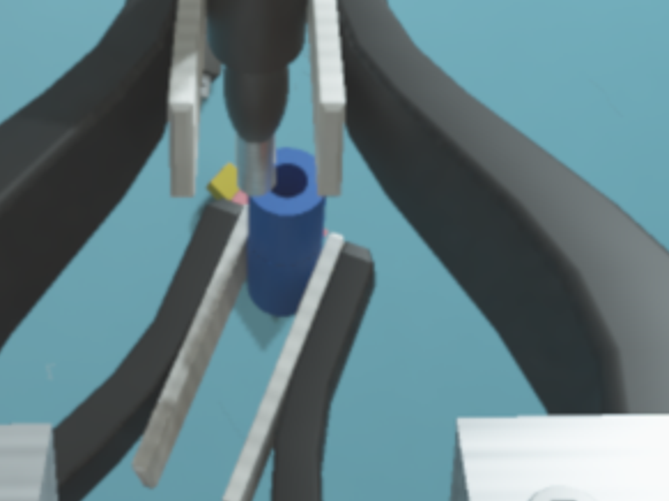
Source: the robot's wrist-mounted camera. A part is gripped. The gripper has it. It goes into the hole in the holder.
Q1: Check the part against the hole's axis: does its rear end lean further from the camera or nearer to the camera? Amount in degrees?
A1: 0 degrees
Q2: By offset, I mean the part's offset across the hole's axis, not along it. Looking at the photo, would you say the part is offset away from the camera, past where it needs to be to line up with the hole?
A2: No
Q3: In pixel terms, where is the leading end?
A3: [255, 181]
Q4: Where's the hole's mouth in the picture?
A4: [287, 180]
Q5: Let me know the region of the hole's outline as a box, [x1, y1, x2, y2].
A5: [266, 163, 308, 198]
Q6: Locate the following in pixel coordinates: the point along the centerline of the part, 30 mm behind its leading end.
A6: [256, 10]
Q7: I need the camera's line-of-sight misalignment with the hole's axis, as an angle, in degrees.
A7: 34 degrees
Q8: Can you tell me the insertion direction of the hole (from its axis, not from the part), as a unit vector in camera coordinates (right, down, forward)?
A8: [-0.05, 0.69, 0.72]
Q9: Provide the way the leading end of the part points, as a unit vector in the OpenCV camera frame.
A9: [-0.05, 0.69, 0.72]
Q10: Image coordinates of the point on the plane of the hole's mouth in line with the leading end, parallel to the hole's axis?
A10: [255, 207]
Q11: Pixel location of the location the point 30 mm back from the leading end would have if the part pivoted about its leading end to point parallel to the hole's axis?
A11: [256, 10]
